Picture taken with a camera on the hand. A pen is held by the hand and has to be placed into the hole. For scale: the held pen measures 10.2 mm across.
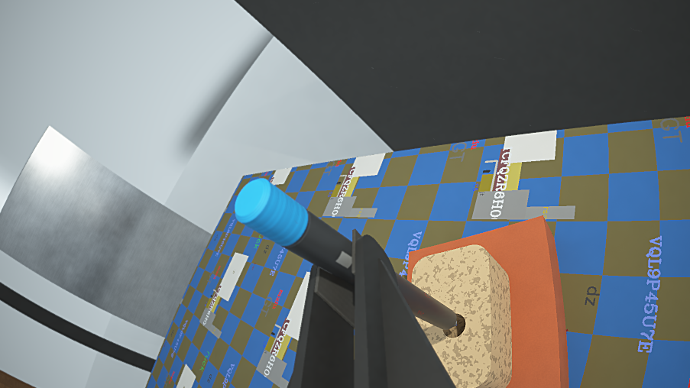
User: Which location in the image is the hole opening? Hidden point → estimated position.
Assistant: (453,325)
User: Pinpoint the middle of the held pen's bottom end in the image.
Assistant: (456,324)
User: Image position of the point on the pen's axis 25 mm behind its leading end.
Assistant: (441,316)
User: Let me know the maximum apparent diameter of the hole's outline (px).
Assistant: 26
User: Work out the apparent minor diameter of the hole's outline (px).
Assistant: 22
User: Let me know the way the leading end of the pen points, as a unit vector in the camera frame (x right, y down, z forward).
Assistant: [0.52, 0.49, 0.70]
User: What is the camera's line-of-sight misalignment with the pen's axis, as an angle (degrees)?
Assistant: 19
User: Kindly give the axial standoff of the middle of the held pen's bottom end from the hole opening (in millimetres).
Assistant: 0.2
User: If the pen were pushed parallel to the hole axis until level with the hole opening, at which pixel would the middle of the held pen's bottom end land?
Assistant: (456,324)
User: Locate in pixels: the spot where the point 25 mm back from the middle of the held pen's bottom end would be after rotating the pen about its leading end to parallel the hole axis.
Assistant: (433,312)
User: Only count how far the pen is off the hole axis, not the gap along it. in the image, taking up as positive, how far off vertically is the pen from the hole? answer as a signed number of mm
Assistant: +0.9 mm
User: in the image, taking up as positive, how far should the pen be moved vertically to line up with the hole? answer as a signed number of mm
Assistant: -0.9 mm
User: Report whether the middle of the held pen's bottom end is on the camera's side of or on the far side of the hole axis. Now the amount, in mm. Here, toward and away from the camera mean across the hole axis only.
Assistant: 1.2 mm to the camera's side
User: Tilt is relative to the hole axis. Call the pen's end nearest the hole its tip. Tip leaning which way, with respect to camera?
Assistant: Away from the camera.
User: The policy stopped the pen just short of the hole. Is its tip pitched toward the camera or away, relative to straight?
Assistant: Its tip is pitched away from the camera.
